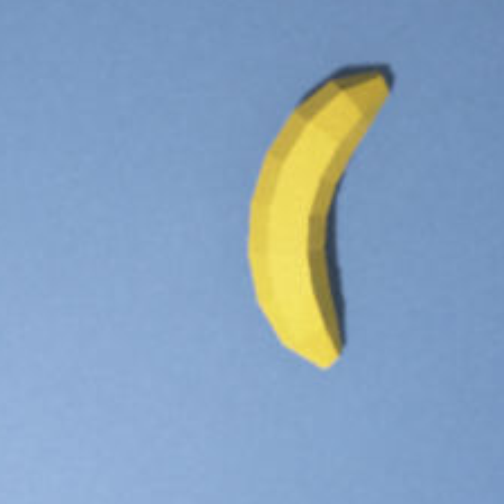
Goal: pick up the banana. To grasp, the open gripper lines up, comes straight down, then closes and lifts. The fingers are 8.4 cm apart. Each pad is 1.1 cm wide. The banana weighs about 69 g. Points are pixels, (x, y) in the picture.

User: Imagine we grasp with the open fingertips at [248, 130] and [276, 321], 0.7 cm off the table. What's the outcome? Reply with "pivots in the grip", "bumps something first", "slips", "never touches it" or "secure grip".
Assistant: bumps something first
